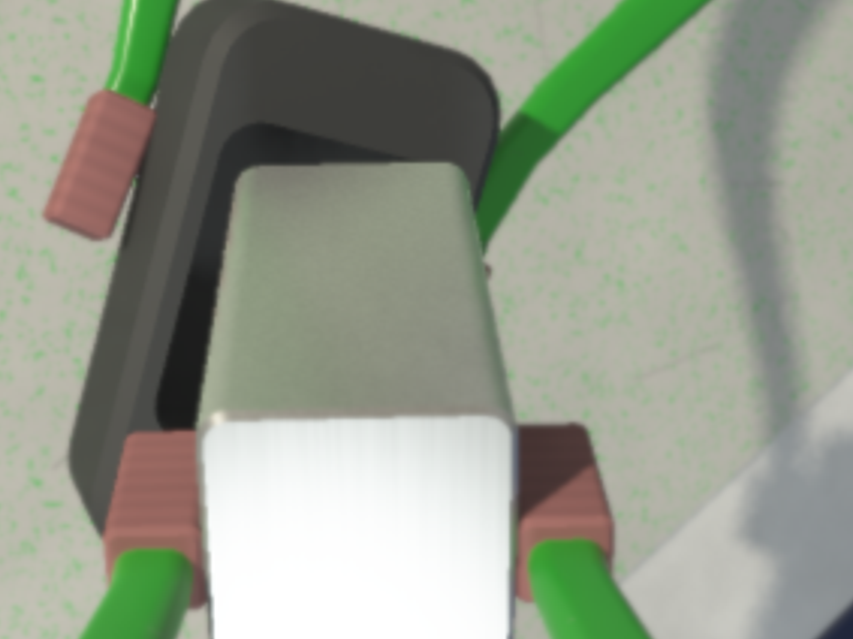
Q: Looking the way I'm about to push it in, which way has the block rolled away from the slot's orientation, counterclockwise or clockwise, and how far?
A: Counterclockwise, 19.1°.

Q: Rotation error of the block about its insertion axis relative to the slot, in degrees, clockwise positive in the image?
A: -19.1

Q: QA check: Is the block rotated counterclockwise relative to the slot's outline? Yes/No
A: Yes

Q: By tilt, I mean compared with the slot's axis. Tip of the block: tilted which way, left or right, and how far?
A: 17.3° to the right

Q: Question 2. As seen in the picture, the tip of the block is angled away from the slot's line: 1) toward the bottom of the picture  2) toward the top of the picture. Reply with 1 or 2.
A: 2

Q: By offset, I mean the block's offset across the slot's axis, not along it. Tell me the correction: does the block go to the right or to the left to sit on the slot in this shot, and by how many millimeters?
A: To the left, 1.1 millimeters

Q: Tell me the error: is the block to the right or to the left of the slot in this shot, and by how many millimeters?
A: To the right, 1.1 millimeters

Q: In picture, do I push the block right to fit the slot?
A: No

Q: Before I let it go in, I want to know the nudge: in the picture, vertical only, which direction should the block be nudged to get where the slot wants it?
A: Down

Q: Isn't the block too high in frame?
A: Yes

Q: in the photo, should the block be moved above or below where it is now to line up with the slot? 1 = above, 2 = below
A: 2
